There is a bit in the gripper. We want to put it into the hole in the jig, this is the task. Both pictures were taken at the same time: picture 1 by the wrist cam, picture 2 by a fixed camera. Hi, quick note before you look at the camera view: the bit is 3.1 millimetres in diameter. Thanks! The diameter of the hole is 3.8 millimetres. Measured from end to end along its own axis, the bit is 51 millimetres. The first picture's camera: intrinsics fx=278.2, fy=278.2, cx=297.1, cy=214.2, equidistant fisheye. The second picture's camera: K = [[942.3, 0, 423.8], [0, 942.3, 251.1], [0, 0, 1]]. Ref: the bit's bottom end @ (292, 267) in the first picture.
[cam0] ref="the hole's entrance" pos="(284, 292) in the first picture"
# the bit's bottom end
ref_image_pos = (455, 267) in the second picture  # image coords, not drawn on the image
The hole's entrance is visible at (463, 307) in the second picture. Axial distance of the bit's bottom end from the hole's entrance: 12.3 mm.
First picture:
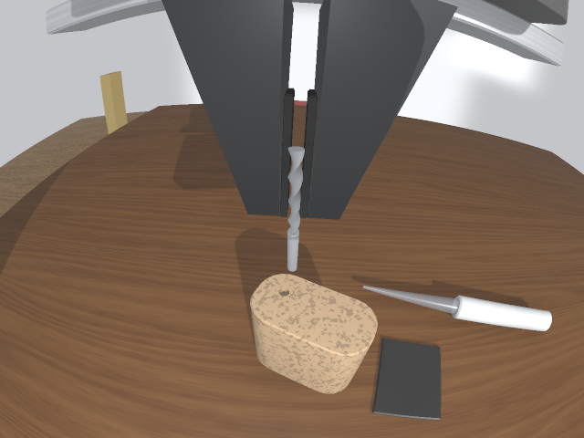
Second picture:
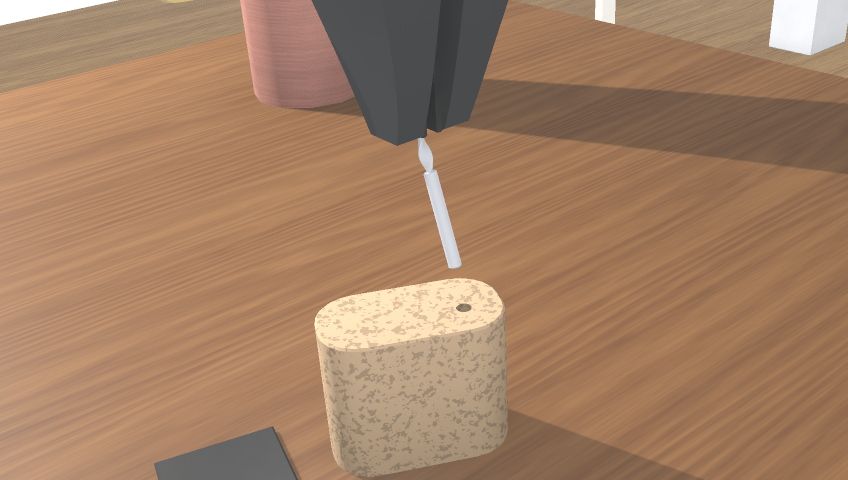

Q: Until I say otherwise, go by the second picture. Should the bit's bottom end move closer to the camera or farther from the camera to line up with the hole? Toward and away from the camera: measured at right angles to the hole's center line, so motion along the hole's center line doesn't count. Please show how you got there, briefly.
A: The second picture: lower end at (455, 267), hole at (463, 307)
The first picture: lower end at (292, 267), hole at (284, 292)
Let g be the gap along the axis, d the offset away from the second picture's camera, and s the offset to the right in the second picture
s ≈ -1.5 mm
In the second picture it looks 9.4 mm out along the axis: 0.84 g + 0.54 d = 9.4
In the first picture it looks 8.2 mm out along the axis: 0.64 g - 0.59 d + 0.5 s = 8.2
Solving: g = 12.3 mm, d = -1.8 mm
=> farther
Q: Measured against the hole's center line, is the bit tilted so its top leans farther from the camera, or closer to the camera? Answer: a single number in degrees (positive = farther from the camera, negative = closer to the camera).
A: +17
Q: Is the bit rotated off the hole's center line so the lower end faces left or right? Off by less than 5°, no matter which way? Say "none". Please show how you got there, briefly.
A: Lower end at (455, 267)
20 mm back along its center line: (433, 183)
If it were straight, that would be at (451, 188)
The difference has a component of 18.7 px left
At about 4.51 px/mm, that's 18.7 / 4.51 = 4.1 mm
Its top leans asin(4.1 / 20) = 12° that way, so its lower end points right
=> right
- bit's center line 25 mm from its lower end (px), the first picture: (293, 226)
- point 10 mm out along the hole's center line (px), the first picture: (284, 273)
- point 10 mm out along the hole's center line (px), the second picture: (462, 271)
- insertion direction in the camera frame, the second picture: [0.06, 0.87, 0.48]
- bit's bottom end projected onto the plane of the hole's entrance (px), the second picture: (457, 312)
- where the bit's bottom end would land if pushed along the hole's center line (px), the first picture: (290, 291)
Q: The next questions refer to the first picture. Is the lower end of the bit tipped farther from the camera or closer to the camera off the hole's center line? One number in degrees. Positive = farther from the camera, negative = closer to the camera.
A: +20
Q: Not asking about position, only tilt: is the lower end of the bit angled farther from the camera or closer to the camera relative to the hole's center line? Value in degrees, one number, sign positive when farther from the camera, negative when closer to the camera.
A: +20
